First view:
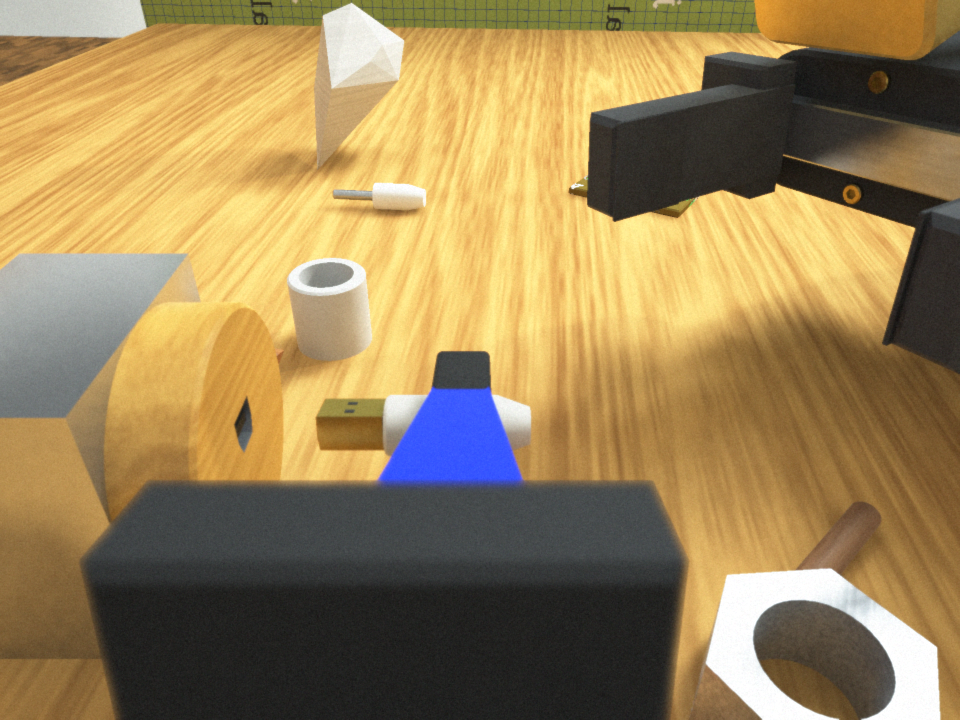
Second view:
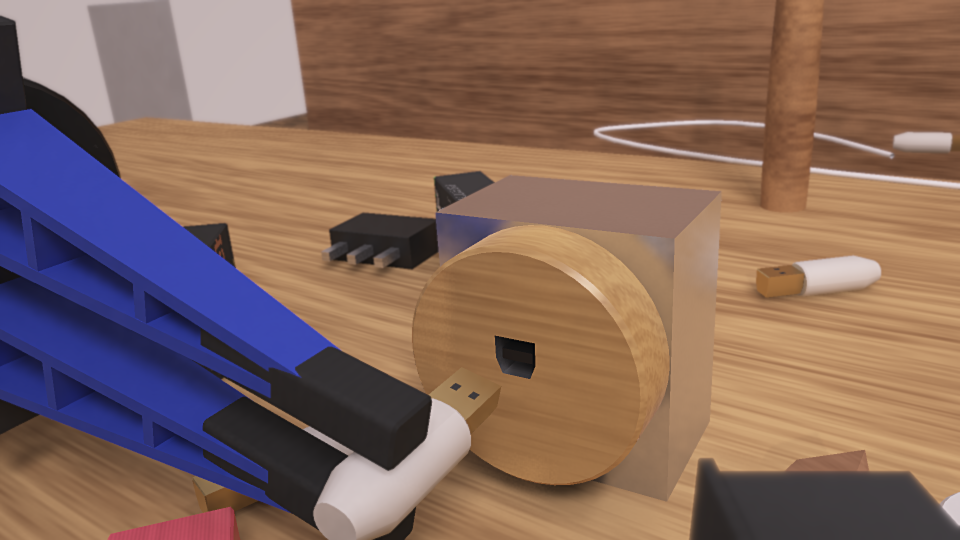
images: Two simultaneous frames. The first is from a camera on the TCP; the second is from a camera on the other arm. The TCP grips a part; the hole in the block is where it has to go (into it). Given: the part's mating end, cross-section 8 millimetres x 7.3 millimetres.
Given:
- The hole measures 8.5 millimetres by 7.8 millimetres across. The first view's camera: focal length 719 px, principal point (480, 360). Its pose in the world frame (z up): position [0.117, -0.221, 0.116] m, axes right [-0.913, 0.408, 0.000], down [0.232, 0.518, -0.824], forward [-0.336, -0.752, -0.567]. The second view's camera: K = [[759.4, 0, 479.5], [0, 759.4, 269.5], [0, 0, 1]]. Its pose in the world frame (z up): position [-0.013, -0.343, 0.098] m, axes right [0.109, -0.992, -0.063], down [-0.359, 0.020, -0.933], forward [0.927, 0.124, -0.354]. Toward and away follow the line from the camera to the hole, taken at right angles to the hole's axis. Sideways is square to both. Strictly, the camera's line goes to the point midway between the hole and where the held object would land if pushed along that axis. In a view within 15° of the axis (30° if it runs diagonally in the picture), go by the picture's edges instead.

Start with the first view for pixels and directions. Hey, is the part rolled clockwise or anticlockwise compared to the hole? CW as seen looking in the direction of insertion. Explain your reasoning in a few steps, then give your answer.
Across its tip, its midline runs from (319, 407) to (322, 443)
Matched to the hole, that would run from (318, 409) to (323, 440)
So it's rolled about 14° clockwise
Answer: clockwise
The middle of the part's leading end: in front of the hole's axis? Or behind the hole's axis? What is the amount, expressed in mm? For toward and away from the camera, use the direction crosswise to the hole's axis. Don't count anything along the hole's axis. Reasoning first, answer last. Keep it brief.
The first view: tip at (321, 425), hole at (244, 426)
The second view: tip at (478, 392), hole at (515, 357)
Let g be the gap along the axis, d the offset away from the first view's camera, and s the offset downward in the first view
s ≈ -0.1 mm
In the first view it looks 13.4 mm out along the axis: 0.95 g + 0.31 d = 13.4
In the second view it looks 0.2 mm across the axis (down is positive): 1.0 d + 0.06 s = 0.2
Solving: g = 14.0 mm, d = 0.2 mm
Answer: 0.2 mm behind
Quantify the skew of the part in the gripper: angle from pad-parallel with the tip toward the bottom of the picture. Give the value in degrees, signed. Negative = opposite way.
0
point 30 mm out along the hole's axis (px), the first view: (408, 426)
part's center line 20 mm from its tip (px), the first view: (430, 425)
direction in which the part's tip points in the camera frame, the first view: [-1.00, 0.00, 0.00]
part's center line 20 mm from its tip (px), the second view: (412, 453)
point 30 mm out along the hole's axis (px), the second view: (426, 439)
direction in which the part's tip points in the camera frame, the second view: [0.50, -0.34, 0.80]
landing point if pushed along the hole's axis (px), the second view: (516, 358)
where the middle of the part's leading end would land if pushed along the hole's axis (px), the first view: (244, 425)
